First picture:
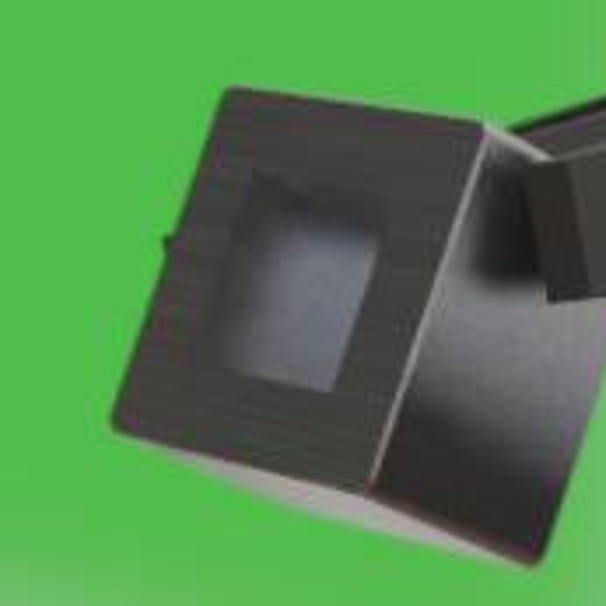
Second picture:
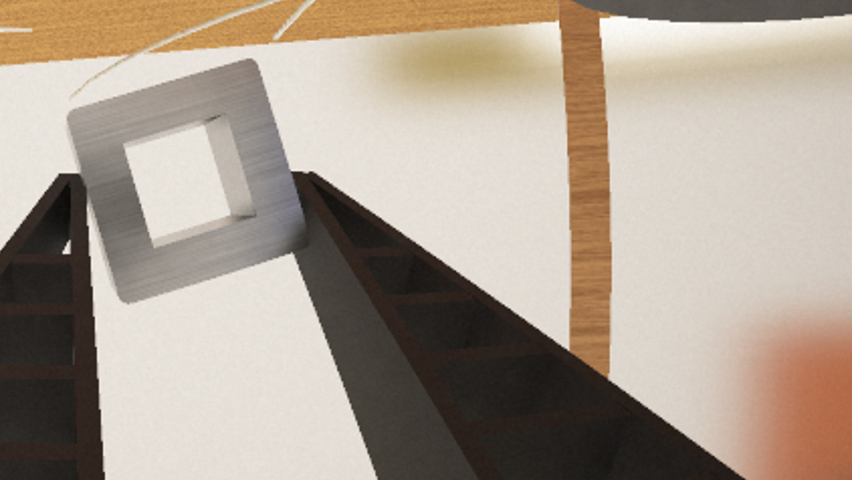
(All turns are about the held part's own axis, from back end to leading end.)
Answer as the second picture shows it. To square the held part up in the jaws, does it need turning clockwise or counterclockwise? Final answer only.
Clockwise
